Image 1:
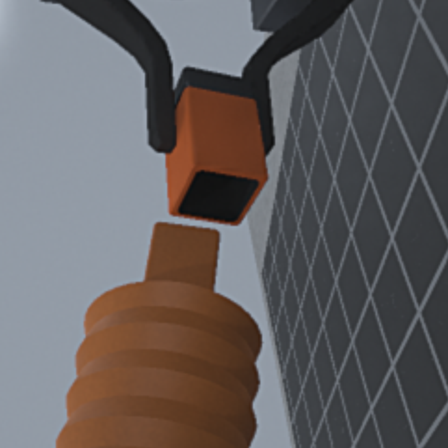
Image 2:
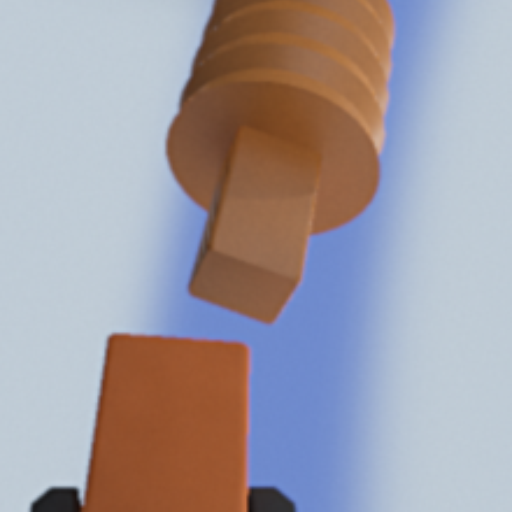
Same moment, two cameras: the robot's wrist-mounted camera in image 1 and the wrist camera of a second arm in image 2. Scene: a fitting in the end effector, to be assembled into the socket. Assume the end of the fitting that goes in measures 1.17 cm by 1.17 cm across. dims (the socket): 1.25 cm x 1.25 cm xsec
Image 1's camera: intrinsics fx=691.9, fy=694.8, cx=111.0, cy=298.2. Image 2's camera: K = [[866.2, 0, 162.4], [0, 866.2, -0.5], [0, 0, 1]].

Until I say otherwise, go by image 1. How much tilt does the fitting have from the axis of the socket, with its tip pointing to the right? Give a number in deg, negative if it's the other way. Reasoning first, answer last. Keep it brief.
Tip at [184, 245]
30 mm back along its center line: [162, 395]
If it were straight, that would be at [196, 398]
The difference has a component of 33.2 px to the left
At about 6.44 px/mm, that's 33.2 / 6.44 = 5.2 mm
Its tail end leans asin(5.2 / 30) = 10° that way, so its tip points to the right
Final answer: 10

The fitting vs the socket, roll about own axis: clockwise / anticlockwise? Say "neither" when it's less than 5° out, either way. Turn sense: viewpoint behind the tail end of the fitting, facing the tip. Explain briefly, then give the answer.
Across its tip, its midline runs from [154, 240] to [215, 249]
Matched to the socket, that would run from [155, 236] to [213, 253]
So it's rolled about 14° anticlockwise
Final answer: Anticlockwise

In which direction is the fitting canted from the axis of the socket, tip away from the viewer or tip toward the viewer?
Away

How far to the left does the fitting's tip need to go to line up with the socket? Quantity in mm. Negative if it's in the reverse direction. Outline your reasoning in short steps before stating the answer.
Tip at [184, 245], socket at [217, 197]
Gap along the axis ≈ 11.1 mm
Pushed straight in, it lands at [181, 198]
Its miss has a component of 36.1 px to the left
Scale that way ≈ 5.37 px/mm
Offset = 36.1 / 5.37 = 6.7 mm
Final answer: -6.7

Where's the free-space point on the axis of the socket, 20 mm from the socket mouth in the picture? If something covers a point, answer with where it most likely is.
[227, 285]

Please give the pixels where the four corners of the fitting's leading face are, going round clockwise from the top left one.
[155, 221], [219, 229], [212, 267], [152, 259]

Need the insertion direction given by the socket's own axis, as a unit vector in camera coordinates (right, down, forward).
[0.00, -0.83, 0.55]

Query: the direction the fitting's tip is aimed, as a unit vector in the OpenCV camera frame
[0.17, -0.82, 0.54]

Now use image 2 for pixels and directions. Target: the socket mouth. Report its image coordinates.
[179, 368]

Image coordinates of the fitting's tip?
[241, 288]

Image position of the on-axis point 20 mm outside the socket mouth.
[191, 213]

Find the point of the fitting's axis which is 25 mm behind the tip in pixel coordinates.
[275, 135]

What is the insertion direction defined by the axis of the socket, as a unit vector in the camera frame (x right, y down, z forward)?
[-0.09, 0.66, -0.74]

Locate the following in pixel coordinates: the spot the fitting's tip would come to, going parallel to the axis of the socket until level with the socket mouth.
[238, 380]

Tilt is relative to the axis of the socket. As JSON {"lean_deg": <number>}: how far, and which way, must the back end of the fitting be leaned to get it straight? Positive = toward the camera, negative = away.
{"lean_deg": 2}

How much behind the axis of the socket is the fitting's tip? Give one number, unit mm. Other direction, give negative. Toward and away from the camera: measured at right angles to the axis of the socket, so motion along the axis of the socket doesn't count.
1.7
